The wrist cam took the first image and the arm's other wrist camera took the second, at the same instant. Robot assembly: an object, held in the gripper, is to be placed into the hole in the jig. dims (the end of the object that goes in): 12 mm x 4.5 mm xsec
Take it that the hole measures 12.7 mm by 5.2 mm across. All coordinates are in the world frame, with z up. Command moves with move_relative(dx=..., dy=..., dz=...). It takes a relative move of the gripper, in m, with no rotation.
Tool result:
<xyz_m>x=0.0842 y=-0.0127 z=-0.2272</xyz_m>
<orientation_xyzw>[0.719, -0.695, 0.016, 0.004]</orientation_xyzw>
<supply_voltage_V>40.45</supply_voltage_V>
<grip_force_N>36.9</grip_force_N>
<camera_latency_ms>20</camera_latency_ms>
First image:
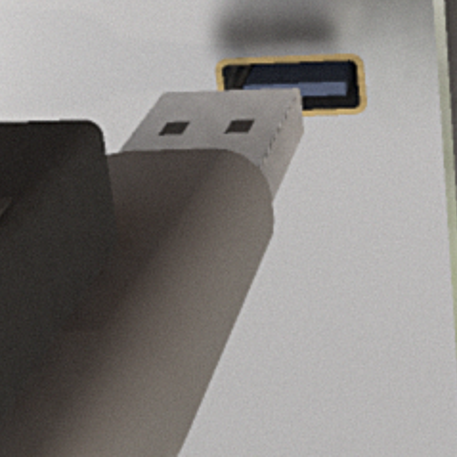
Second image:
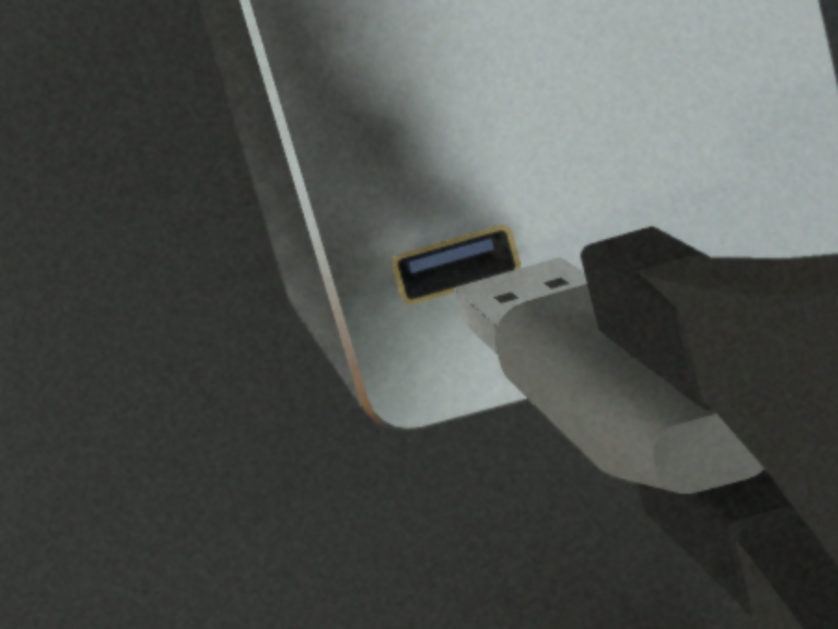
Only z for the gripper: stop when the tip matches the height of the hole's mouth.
move_relative(dx=0.0000, dy=0.0000, dz=-0.0064)

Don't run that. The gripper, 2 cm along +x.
move_relative(dx=0.0200, dy=0.0000, dz=0.0000)
